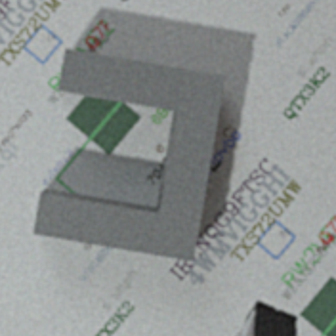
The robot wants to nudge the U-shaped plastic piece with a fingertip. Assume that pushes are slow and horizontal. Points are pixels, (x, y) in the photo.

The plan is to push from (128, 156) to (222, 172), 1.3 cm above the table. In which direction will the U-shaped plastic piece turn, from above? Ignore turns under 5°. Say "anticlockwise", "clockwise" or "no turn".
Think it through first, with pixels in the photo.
In the photo, it goes mostly right.
The center of mass is at (143, 156).
The push's line passes through the center of mass.
Pushing right, through the center of mass, slides it with almost no turn.
Answer: no turn
